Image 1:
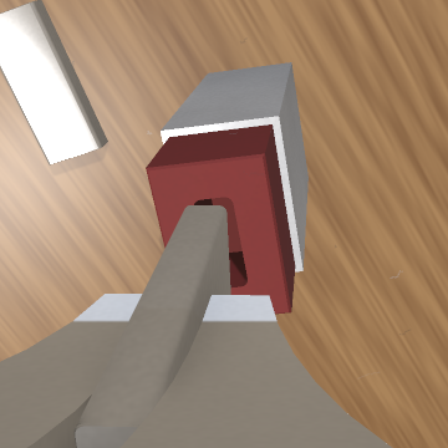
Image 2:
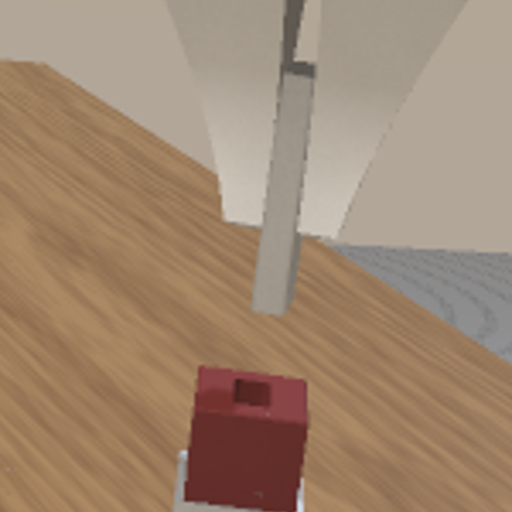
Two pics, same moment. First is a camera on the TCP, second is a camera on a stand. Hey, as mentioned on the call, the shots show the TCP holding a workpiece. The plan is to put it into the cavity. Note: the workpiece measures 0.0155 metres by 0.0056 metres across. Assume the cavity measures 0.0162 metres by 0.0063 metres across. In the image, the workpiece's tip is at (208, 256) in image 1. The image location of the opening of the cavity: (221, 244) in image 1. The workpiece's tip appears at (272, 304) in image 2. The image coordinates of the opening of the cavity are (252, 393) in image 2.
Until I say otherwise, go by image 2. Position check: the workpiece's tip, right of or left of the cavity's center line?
right

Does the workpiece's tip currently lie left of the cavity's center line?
no

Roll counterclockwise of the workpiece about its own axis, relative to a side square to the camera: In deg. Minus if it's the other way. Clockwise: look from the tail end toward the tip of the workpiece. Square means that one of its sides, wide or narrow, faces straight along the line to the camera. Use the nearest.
-6

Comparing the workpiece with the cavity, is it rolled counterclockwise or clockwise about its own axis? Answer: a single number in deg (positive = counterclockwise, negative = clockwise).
-8

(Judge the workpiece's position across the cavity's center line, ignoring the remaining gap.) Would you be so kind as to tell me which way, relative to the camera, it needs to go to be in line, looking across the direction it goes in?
Toward the camera

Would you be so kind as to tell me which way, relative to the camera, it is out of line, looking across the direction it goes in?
Away from the camera

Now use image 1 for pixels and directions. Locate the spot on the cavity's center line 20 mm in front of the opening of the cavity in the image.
(197, 318)

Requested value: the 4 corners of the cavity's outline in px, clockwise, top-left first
(192, 200), (231, 196), (249, 285), (211, 289)

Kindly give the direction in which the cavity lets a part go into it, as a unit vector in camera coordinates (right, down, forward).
[0.03, -0.34, 0.94]

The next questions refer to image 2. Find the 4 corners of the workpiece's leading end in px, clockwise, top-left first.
(261, 292), (294, 297), (283, 317), (249, 311)

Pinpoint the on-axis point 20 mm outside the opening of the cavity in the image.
(268, 273)

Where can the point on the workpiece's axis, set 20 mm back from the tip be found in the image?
(289, 183)

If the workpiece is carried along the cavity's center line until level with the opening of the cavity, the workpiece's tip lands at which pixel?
(261, 385)

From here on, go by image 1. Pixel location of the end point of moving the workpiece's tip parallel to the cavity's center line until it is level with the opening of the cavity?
(224, 213)
